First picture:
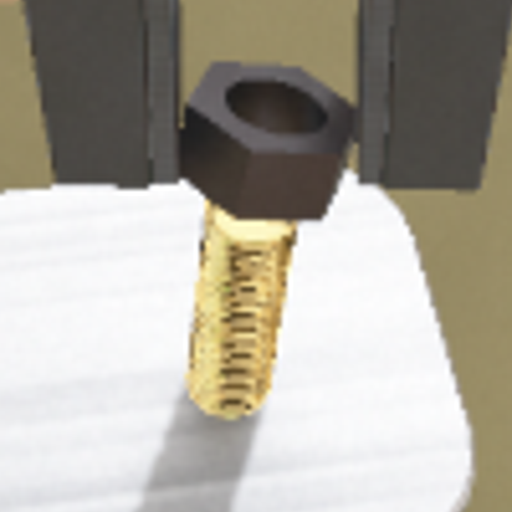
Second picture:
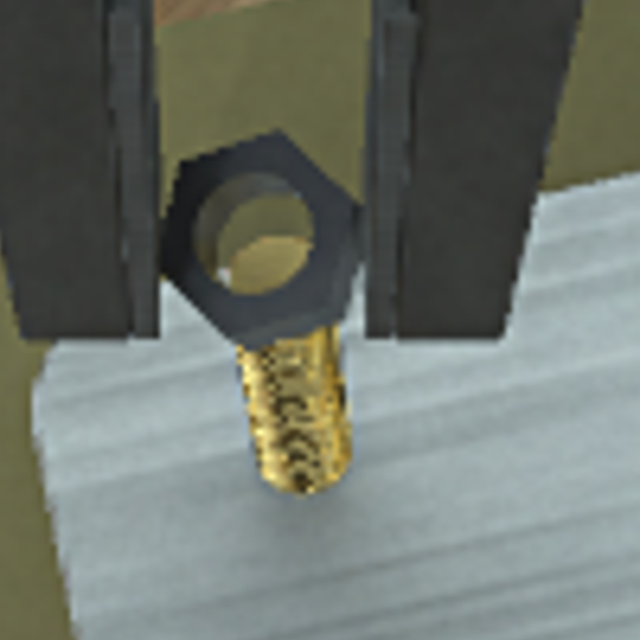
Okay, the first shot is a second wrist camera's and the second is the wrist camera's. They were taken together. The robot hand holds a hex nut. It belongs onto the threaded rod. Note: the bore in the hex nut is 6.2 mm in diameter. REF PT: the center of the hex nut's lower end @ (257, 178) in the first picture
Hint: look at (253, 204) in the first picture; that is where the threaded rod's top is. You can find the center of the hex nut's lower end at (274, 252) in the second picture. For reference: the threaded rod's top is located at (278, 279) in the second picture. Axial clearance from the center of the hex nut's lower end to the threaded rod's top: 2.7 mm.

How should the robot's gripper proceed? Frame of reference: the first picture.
Swing the hex nut's rear end 6° left and 21° towards the camera, pivoting on its leading end. Then guide it straight on.
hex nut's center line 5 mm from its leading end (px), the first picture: (275, 108)
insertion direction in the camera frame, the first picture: [-0.08, 0.58, 0.81]
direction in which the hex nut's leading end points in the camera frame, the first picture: [-0.22, 0.80, 0.55]
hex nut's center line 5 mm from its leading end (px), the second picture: (253, 234)
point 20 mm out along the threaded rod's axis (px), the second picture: (245, 64)
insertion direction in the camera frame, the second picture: [0.08, 0.37, 0.93]
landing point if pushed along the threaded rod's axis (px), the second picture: (278, 278)
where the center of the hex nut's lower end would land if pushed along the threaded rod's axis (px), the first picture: (253, 205)
